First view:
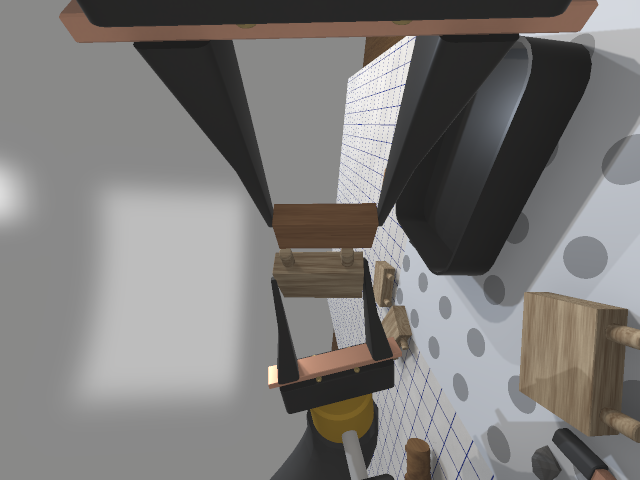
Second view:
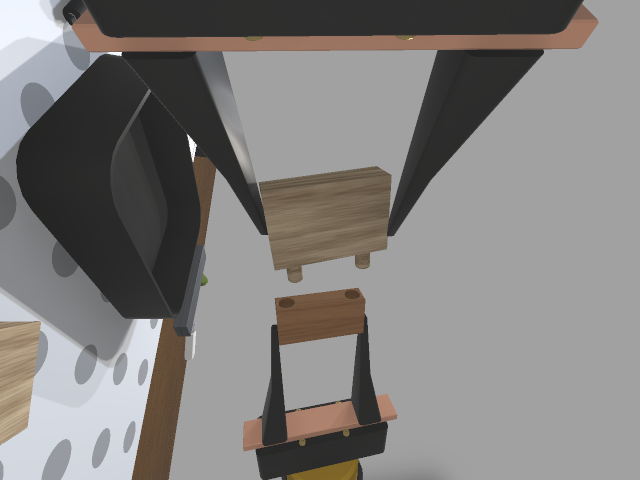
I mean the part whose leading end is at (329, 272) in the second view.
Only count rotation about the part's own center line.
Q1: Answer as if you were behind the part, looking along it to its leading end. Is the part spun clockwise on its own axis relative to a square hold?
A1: No
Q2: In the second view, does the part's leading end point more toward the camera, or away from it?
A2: Away
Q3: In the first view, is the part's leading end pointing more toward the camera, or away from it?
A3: Toward
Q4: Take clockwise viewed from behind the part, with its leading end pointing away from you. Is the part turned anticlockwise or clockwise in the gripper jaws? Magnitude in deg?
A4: 15° anticlockwise
